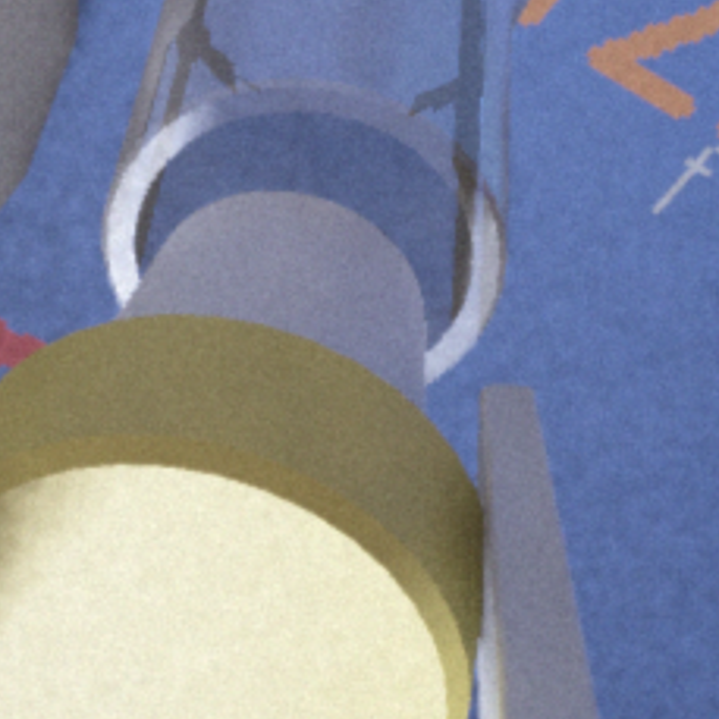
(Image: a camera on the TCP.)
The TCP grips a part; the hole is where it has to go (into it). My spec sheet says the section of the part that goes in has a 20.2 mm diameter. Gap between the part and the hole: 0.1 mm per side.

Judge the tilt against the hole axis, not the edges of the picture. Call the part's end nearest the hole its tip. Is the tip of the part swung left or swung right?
It's swung right.
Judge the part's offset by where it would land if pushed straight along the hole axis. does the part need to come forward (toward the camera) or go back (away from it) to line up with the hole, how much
forward, 1.3 mm
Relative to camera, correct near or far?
Near
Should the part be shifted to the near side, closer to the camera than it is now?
Yes
